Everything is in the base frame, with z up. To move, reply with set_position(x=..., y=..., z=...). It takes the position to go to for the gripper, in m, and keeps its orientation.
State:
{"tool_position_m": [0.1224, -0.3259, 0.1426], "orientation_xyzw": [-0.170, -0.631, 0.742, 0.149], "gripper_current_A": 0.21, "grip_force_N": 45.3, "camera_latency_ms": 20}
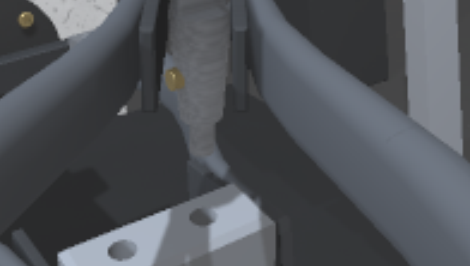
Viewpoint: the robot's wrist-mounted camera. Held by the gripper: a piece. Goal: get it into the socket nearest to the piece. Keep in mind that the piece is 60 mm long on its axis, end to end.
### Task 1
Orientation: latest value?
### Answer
[-0.170, -0.631, 0.742, 0.149]
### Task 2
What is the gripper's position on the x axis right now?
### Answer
0.1224 m
